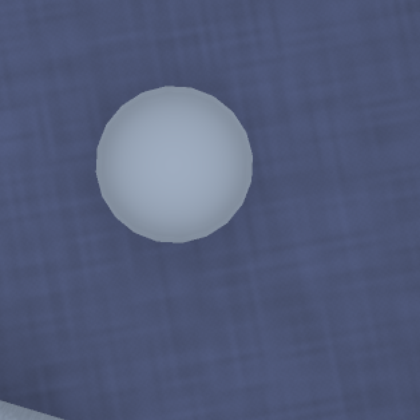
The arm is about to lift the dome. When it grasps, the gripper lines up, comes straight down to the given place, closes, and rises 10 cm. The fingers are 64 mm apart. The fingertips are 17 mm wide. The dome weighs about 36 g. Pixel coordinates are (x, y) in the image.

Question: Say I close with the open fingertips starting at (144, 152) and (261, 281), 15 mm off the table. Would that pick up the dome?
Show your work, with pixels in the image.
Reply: Way in: a finger hits the dome at (157, 137).
Answer: No.
